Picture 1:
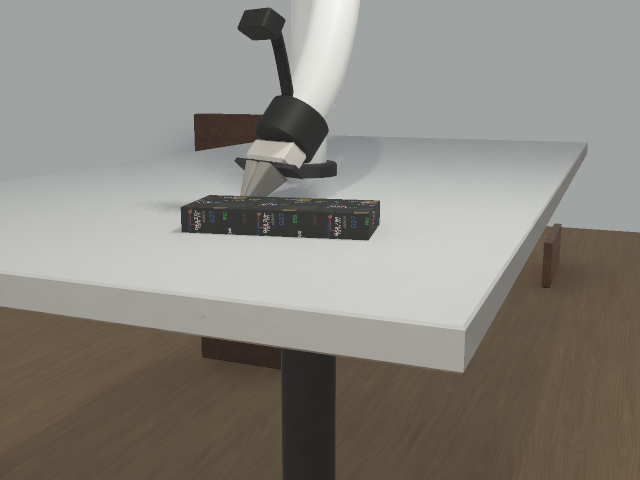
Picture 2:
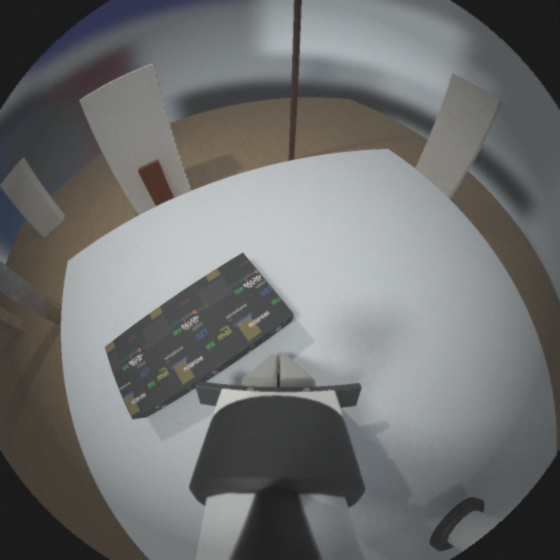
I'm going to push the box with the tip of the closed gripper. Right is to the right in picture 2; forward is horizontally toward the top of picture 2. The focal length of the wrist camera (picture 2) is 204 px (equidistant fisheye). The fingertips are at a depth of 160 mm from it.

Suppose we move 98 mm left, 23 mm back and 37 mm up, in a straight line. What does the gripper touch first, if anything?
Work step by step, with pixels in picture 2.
Path of the gripper's tip: (278, 360) to (146, 374)
Height above the table: 14 mm to 51 mm
Nothing is in the way.
Answer: Nothing

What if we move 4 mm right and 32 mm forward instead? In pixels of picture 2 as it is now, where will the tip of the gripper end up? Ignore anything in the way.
(283, 324)

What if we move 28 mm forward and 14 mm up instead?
(278, 324)
